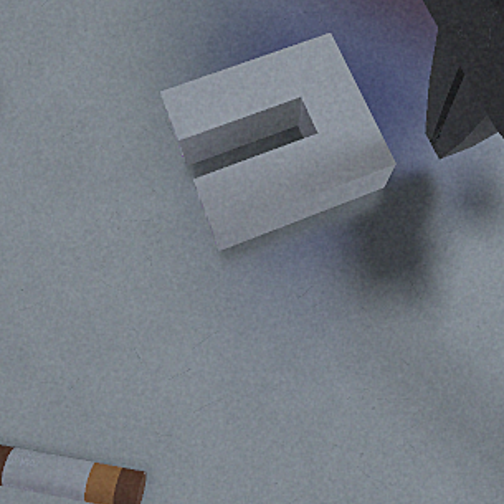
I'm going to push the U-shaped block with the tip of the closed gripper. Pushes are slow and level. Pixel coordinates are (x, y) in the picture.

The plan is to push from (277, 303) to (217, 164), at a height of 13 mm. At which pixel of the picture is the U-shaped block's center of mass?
(281, 138)

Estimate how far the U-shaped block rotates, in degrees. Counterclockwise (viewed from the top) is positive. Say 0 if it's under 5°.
-34
